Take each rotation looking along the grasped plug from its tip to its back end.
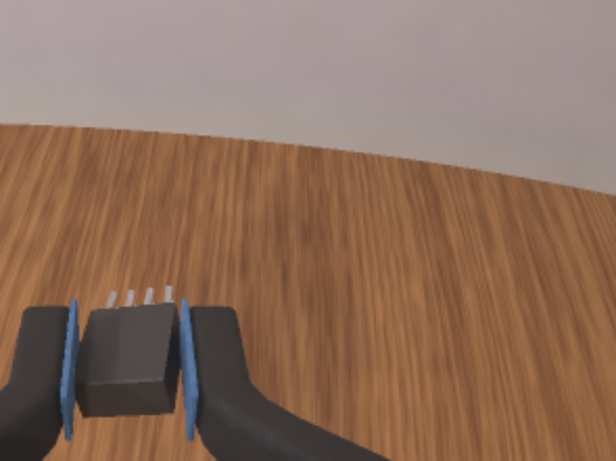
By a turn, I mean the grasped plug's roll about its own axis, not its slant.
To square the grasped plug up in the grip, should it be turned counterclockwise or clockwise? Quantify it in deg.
14° counterclockwise
